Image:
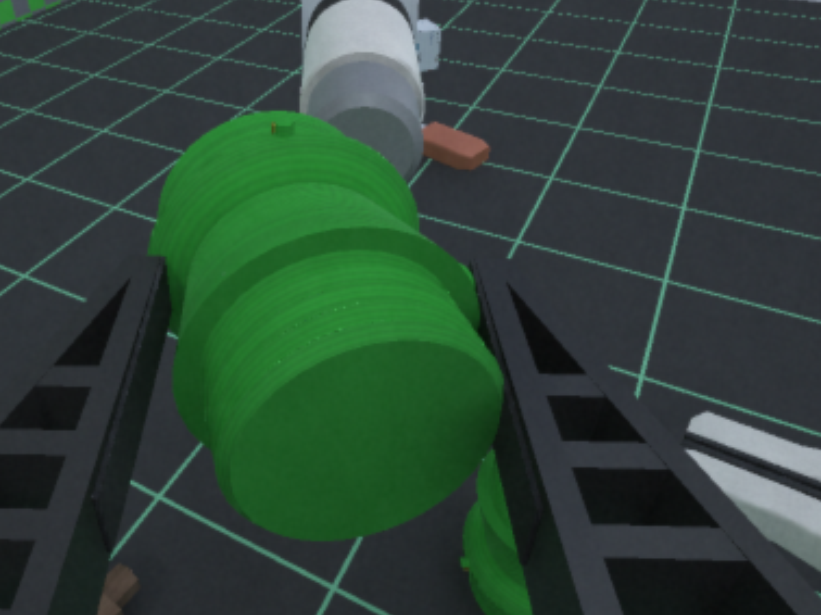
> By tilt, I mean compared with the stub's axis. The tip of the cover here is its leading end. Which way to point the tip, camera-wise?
Toward the camera.

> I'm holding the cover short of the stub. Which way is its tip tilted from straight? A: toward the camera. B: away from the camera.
B

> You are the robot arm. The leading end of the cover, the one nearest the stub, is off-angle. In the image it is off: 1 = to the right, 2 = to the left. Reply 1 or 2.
2

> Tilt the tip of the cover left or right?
Right

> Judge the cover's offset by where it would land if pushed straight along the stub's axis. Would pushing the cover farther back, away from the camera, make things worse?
No

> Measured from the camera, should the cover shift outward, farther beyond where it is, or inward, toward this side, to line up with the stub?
Outward

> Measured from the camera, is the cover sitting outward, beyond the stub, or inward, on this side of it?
Inward

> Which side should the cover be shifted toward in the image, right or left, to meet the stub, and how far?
Right, 16.4 mm

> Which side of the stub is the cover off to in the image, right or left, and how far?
Left, 16.4 mm

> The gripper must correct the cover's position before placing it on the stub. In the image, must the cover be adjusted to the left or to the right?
To the right
